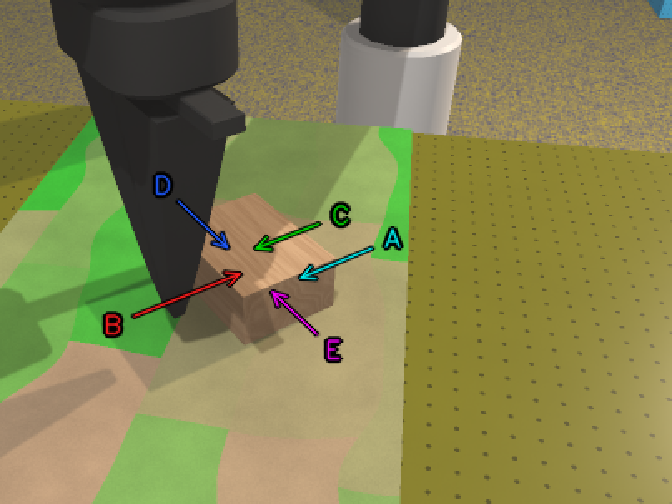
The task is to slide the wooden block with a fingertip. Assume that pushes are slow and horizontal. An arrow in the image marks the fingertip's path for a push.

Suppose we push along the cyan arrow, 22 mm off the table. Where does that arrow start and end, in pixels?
From (371, 248) to (301, 277)

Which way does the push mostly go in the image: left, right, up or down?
left

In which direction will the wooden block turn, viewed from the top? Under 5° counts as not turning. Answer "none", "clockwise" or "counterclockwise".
clockwise
